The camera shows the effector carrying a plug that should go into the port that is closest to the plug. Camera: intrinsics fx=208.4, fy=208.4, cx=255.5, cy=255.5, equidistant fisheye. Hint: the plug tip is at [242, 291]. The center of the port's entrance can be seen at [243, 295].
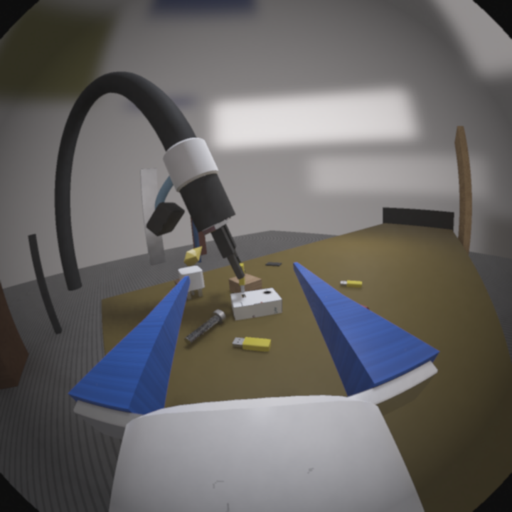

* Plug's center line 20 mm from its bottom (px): [241, 278]
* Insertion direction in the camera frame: [0.06, 0.97, 0.23]
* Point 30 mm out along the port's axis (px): [242, 277]
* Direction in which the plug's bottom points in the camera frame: [0.06, 0.97, 0.23]
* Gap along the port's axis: 8.1 mm
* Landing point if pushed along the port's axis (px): [243, 296]
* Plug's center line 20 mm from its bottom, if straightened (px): [241, 278]
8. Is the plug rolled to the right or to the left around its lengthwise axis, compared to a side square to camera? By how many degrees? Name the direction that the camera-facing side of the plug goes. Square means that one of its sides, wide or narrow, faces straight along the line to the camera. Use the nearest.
Can't tell exactly from this view: somewhere between 20.0 degrees left and 38.0 degrees right. I'd look again from closer, or from another side.
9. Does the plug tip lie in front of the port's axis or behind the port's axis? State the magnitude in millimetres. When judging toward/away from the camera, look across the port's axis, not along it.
Hard to tell from this view: somewhere between 7.0 mm in front and 9.0 mm behind. A closer look or another angle would help.
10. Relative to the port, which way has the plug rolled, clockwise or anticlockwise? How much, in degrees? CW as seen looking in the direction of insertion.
Unclear from this view: probably between 54.0 degrees clockwise and 4.0 degrees anticlockwise. A closer look or another angle would help.
